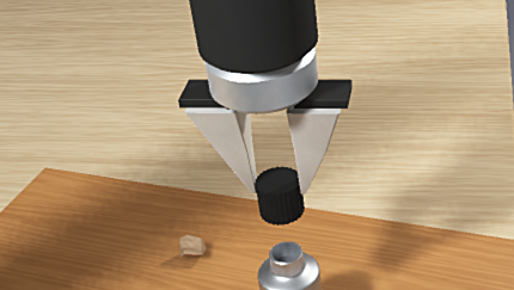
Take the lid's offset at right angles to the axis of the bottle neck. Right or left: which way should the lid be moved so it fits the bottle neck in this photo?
left
